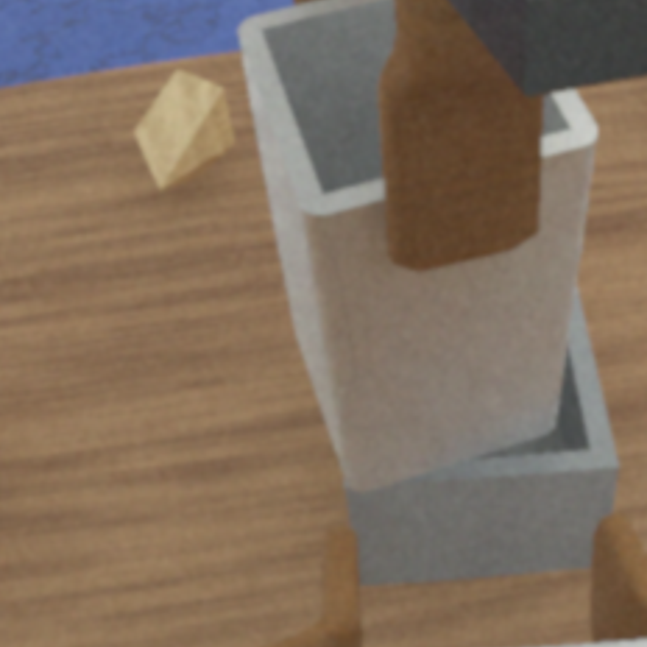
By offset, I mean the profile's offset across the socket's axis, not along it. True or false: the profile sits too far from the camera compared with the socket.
False
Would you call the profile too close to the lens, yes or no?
Yes
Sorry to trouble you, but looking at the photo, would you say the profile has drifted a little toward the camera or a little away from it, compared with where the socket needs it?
toward
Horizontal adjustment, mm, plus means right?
6.9 mm
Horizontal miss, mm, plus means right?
-6.9 mm
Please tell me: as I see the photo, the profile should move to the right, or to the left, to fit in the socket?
To the right
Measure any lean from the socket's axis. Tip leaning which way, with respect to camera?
Away from the camera.
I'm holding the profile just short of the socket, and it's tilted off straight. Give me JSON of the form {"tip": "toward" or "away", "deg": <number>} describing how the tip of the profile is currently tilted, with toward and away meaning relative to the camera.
{"tip": "away", "deg": 13}
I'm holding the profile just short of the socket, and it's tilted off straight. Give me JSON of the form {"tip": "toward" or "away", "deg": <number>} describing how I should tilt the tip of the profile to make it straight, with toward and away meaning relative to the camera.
{"tip": "toward", "deg": 13}
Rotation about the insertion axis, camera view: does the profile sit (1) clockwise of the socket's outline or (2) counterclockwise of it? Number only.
2
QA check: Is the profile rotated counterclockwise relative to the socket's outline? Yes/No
Yes
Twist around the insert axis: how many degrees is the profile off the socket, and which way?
15°, counterclockwise
